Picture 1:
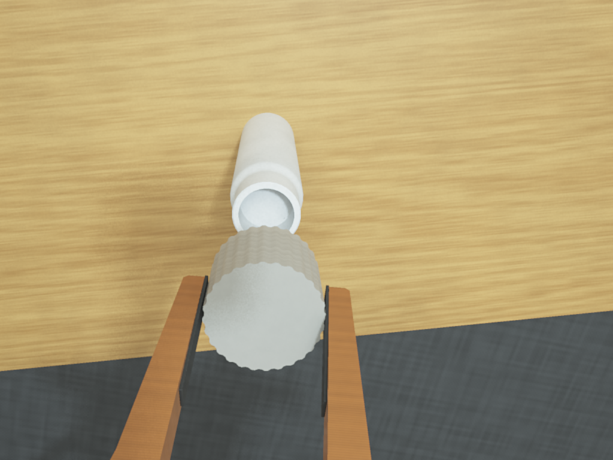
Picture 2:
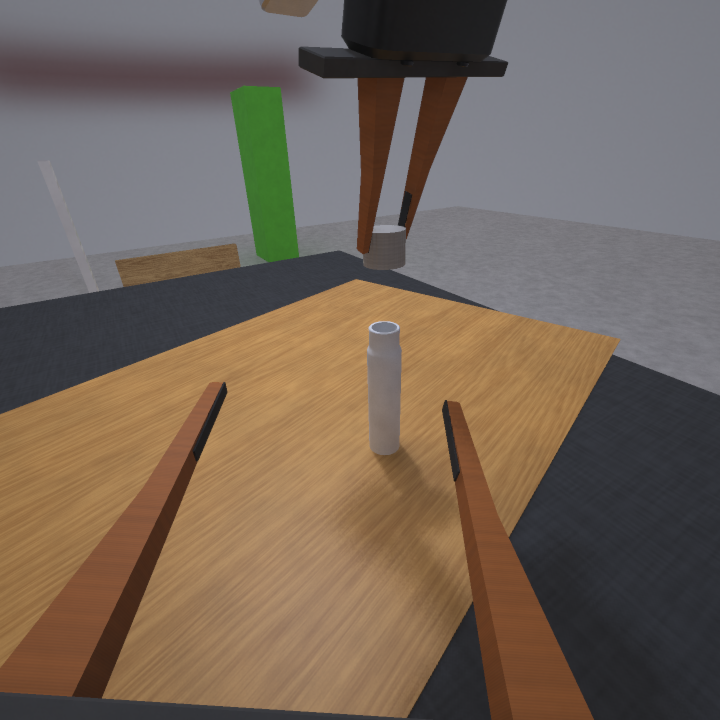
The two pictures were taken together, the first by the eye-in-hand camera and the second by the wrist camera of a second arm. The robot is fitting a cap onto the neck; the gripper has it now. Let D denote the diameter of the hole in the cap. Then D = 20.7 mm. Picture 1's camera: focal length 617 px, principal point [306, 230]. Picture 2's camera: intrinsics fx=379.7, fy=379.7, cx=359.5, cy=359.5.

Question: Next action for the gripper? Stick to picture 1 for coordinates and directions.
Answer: It's lined up and straight, so slide it straight on.
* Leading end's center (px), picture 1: [265, 275]
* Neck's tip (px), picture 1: [266, 215]
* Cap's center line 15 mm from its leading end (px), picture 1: [264, 306]
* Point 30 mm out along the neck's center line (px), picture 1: [265, 256]
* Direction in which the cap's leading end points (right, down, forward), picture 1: [-0.05, -0.36, 0.93]
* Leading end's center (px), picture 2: [384, 264]
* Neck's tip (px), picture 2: [384, 327]
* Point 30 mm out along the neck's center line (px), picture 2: [384, 281]
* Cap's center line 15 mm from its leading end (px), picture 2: [384, 237]
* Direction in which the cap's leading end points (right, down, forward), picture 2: [0.03, 0.87, 0.49]
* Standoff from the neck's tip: 40.4 mm
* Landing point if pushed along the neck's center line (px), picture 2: [384, 327]
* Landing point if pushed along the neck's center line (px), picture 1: [266, 215]
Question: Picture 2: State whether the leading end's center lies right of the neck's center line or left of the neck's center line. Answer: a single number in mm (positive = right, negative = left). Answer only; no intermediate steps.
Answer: 0.0
